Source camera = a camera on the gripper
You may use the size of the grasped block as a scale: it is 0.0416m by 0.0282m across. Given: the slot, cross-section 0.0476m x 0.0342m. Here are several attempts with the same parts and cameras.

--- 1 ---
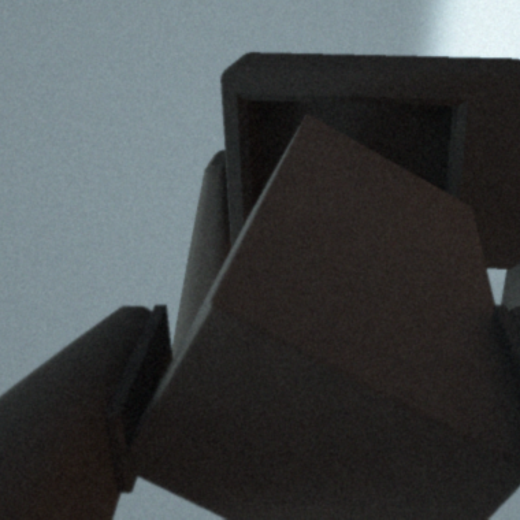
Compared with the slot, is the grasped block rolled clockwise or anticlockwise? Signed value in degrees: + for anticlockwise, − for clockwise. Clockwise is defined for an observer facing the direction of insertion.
-28.9
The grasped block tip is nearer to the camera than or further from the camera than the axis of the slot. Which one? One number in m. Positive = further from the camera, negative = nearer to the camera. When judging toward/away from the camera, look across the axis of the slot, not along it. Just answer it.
0.0049
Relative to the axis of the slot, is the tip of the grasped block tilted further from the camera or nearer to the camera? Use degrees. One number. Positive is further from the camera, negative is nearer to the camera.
0.0

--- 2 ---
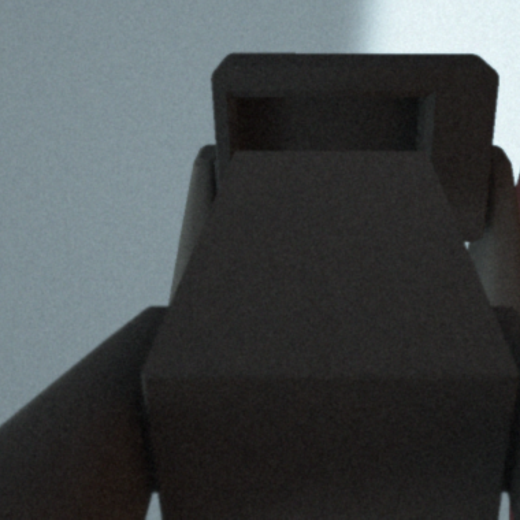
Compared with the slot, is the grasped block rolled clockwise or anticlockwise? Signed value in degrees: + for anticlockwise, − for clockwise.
0.0
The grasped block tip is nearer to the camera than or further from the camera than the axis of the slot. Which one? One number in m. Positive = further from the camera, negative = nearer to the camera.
0.0027
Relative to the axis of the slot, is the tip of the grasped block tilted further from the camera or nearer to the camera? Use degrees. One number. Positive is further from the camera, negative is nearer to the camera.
-0.1

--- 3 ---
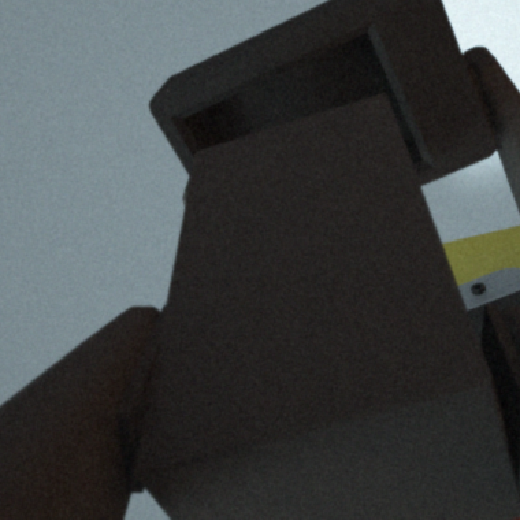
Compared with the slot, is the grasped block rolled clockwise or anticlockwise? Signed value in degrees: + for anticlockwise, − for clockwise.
-7.5
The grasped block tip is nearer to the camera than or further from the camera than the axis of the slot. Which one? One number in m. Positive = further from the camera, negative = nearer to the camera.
0.0026
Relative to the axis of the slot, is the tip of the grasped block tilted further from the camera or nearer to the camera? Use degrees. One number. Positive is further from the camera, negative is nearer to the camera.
-8.2

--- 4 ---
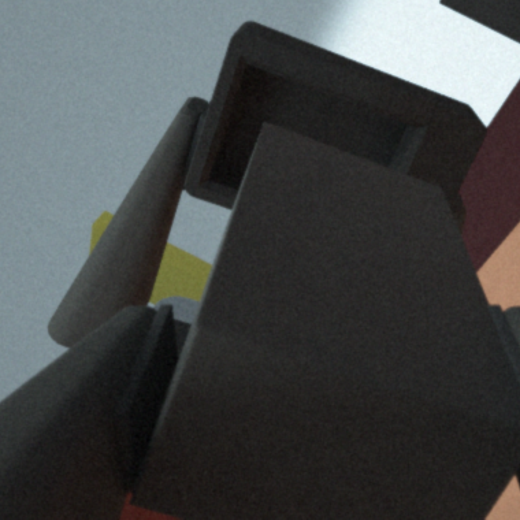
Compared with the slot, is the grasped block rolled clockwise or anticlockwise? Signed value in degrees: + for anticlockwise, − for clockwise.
-0.6
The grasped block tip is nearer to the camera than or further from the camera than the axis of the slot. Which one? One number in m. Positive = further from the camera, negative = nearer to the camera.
0.0019
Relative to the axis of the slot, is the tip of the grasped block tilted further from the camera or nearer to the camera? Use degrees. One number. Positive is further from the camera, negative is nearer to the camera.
0.0

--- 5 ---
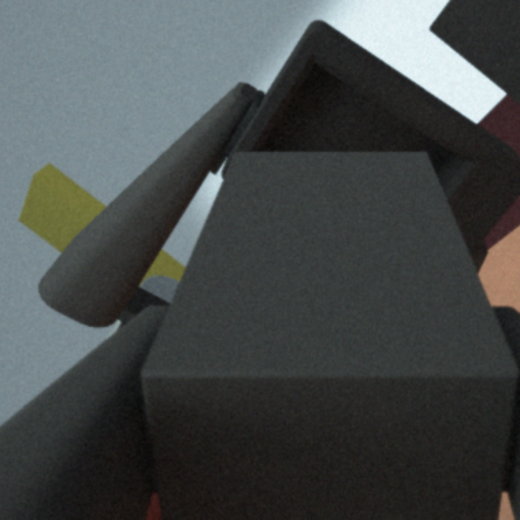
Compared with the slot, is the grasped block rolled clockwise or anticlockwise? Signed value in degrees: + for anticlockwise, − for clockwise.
33.2
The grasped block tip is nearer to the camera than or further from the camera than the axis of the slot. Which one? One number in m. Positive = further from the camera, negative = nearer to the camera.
0.0001
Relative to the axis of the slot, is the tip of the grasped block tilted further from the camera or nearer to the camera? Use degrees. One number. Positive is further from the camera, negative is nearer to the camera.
0.0

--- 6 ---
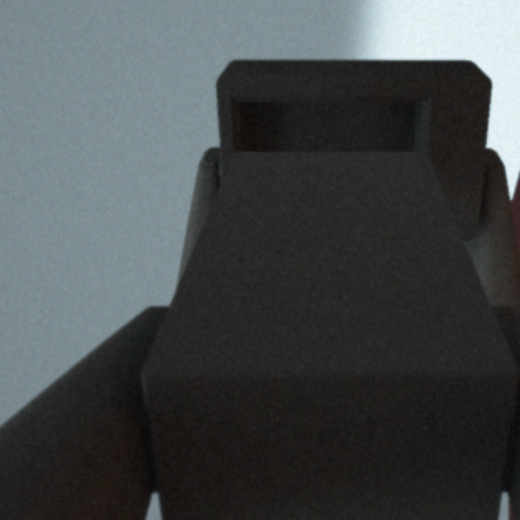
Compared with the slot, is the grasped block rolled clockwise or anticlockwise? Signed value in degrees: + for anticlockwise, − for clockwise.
0.0
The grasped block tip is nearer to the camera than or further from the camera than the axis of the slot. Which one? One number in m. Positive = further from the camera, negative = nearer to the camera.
0.0000
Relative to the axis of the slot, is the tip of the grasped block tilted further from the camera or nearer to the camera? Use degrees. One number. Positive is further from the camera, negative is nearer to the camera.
0.0

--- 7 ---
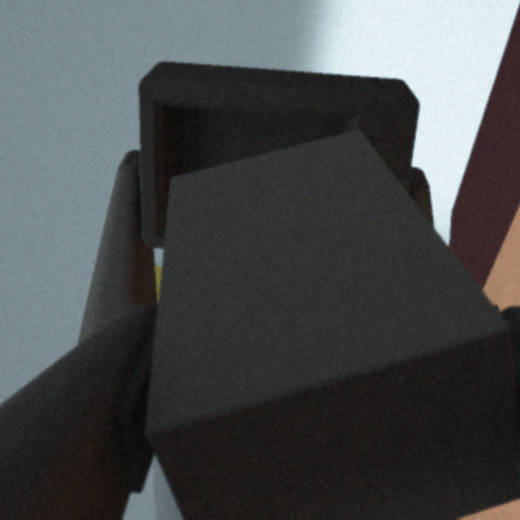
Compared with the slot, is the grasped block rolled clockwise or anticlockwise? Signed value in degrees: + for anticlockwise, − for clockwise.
16.4
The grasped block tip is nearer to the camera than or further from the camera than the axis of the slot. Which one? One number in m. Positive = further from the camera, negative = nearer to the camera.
-0.0030
